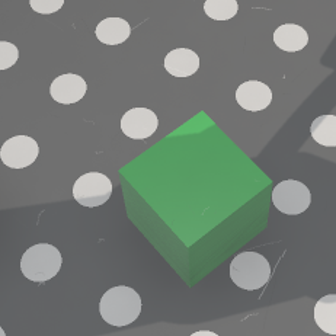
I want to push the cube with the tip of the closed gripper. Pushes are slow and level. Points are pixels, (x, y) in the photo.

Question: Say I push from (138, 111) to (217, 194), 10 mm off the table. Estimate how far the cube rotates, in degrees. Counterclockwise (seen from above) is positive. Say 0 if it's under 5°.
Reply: -47
